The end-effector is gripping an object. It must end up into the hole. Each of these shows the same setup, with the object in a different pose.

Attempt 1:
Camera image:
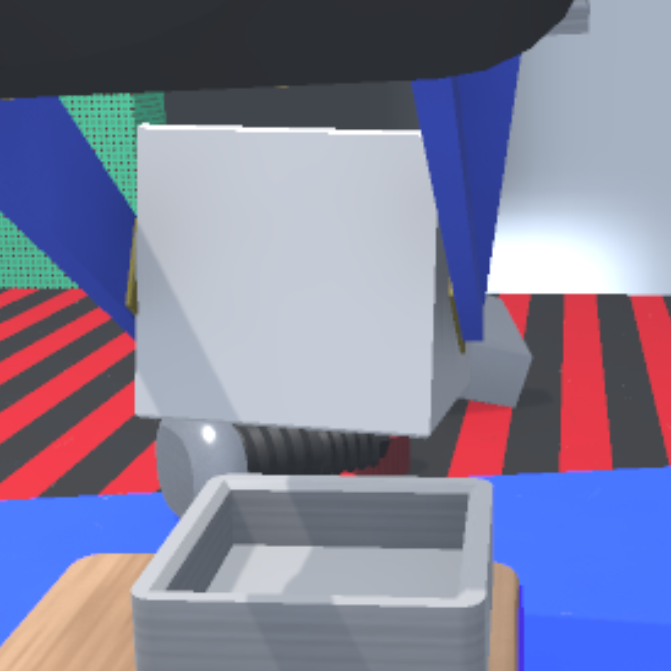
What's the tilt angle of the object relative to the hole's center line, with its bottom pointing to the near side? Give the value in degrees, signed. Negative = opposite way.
5
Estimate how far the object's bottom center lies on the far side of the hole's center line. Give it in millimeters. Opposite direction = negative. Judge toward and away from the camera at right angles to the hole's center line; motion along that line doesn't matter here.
-2
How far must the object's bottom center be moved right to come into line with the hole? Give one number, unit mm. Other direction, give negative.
2

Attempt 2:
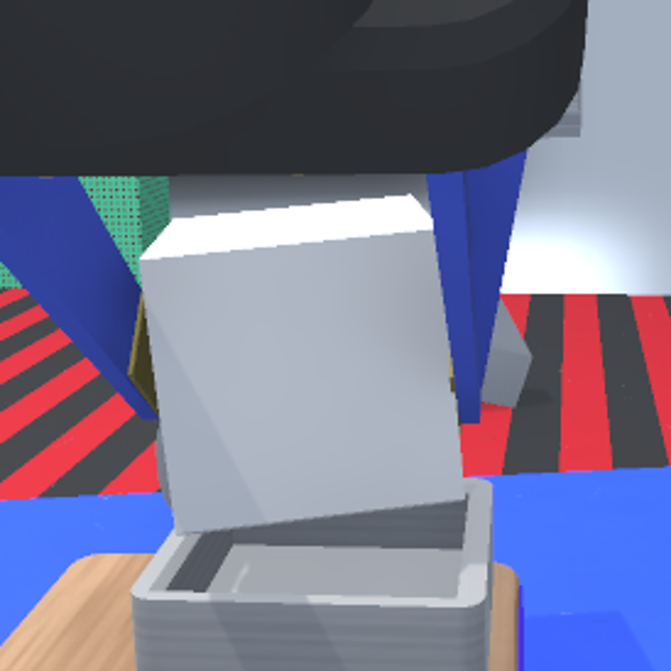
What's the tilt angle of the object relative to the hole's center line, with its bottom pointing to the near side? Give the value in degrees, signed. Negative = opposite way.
1
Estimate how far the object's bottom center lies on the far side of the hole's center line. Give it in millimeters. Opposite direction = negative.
7
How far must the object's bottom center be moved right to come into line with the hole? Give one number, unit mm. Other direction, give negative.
2

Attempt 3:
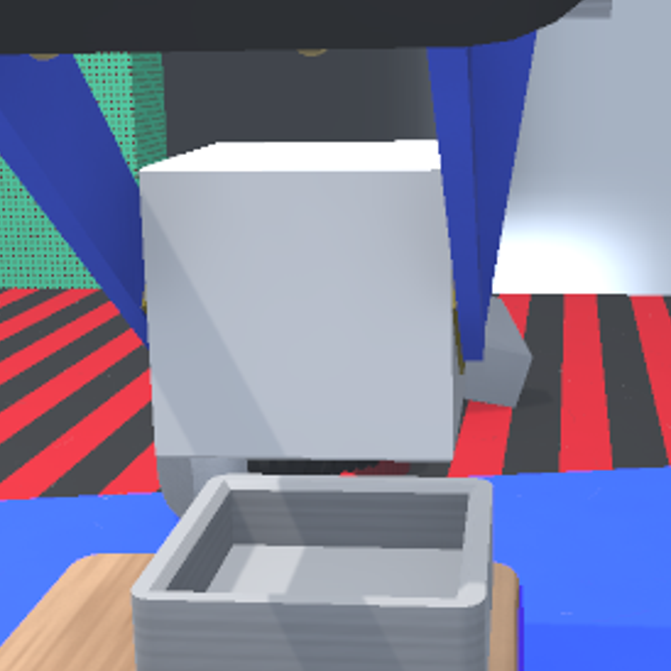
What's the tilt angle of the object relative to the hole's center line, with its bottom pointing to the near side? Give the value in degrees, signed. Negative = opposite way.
0
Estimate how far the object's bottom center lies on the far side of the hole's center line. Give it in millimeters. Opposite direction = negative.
0
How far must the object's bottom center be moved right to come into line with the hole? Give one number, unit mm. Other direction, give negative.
0

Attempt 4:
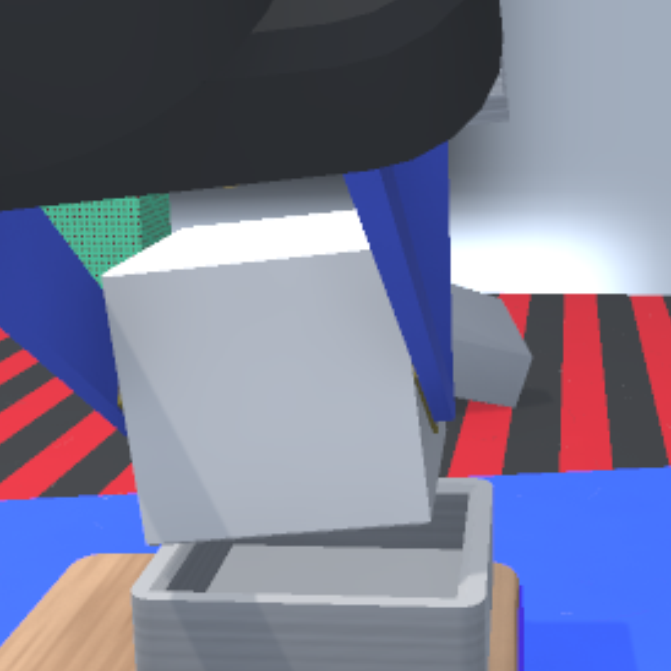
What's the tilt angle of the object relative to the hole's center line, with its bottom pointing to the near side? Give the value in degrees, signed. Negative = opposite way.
1
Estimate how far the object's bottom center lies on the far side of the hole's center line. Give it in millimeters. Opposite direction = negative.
6
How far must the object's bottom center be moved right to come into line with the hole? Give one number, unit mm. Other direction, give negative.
4
